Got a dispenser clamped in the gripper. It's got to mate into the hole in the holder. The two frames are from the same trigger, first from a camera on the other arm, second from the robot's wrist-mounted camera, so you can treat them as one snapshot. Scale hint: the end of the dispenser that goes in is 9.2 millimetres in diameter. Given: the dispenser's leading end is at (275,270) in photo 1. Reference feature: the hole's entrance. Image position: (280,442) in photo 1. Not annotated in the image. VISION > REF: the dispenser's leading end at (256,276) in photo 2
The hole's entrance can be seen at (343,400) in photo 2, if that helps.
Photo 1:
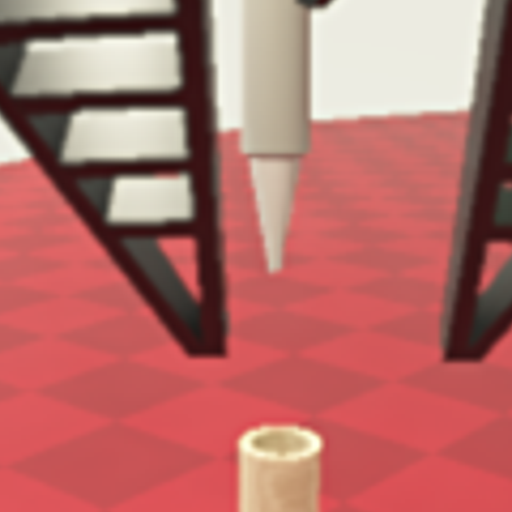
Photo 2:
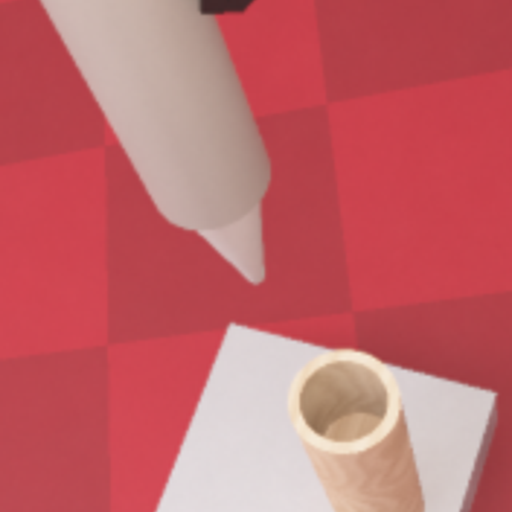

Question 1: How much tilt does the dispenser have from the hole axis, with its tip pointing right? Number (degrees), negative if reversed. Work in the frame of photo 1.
0.6
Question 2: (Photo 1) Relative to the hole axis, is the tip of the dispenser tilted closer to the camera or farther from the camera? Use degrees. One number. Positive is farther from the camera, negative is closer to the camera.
-1.6
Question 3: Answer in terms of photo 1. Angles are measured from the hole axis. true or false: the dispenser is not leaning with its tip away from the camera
true
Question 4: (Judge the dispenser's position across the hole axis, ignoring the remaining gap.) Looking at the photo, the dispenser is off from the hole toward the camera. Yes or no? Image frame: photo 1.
No
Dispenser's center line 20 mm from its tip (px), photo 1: (275,160)
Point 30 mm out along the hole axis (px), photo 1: (283,285)
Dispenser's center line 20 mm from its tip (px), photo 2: (214,187)
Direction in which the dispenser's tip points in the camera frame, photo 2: [0.37, 0.45, 0.81]
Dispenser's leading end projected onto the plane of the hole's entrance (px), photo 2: (298,376)
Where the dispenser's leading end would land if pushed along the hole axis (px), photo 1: (272,428)
